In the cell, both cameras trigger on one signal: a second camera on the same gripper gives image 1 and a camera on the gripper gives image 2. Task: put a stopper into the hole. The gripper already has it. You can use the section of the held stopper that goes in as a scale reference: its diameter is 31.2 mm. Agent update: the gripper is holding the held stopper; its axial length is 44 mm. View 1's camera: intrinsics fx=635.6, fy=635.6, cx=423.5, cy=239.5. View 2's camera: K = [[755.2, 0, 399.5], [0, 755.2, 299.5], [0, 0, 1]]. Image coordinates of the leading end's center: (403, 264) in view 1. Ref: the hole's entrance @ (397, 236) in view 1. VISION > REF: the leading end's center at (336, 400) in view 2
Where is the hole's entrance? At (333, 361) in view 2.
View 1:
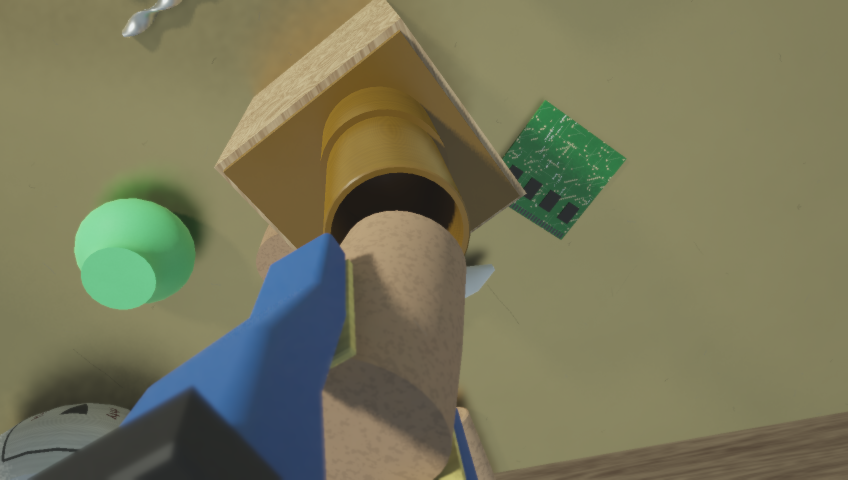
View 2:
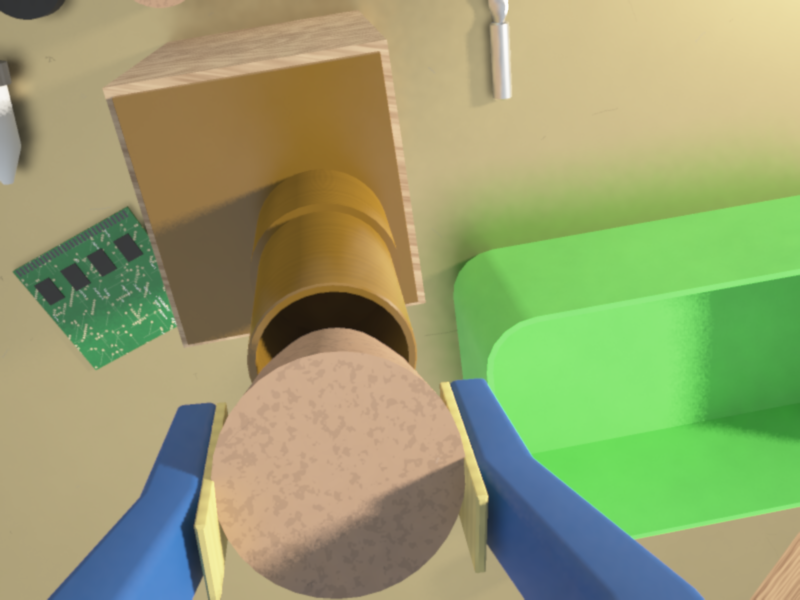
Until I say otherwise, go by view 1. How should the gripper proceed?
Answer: Swing the stopper's back end 18 degrees to the right and 7 degrees toward the viewer, pivoting on its leading end. Then push it straight in.
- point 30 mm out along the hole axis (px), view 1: (410, 299)
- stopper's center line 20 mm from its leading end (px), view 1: (382, 327)
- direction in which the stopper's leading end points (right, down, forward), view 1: [0.17, -0.56, 0.81]
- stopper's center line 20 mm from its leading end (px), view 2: (338, 427)
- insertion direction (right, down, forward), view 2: [-0.12, -0.42, 0.90]
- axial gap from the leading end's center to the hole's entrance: 15 mm
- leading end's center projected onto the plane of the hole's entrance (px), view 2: (333, 361)
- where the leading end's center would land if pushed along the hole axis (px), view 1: (397, 236)

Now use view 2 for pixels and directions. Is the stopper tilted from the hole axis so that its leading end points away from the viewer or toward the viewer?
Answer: away
